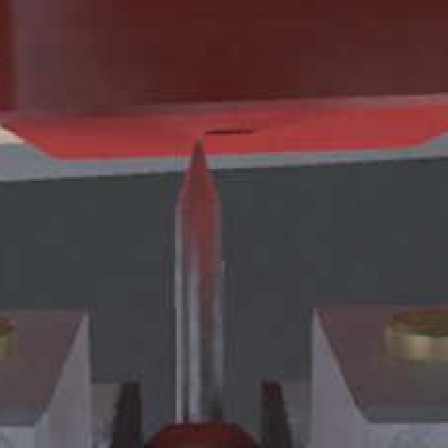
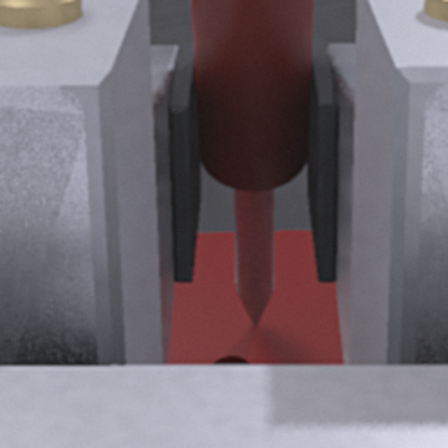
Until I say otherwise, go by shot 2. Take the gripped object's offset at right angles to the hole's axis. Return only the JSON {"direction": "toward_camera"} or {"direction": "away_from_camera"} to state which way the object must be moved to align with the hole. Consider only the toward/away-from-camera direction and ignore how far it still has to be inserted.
{"direction": "toward_camera"}

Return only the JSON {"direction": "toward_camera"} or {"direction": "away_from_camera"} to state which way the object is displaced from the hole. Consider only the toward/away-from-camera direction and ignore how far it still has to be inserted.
{"direction": "away_from_camera"}

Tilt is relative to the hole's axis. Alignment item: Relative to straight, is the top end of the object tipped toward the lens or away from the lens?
The top end is tipped 12° toward the lens.

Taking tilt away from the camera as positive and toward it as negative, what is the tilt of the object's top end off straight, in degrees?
-12°

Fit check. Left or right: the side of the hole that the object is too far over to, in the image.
Right

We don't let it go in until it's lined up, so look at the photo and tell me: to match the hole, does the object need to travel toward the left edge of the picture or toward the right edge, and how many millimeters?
Toward the left edge, 2.9 mm
